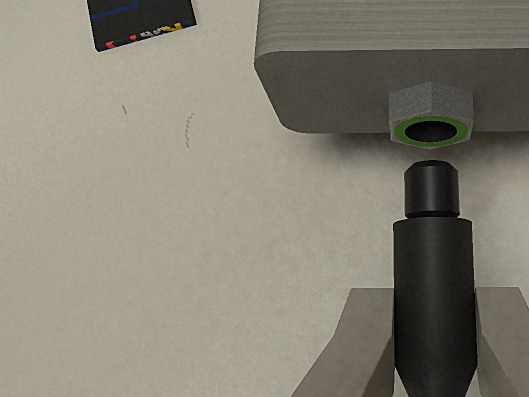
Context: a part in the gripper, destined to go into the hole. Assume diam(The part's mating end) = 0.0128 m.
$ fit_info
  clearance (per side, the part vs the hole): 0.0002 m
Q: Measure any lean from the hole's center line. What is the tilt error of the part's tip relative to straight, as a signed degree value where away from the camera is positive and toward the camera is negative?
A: -6.9°

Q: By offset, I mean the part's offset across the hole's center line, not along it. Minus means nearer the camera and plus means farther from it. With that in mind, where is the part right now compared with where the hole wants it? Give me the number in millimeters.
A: -5.1 mm

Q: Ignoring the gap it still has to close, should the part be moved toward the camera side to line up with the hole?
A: No
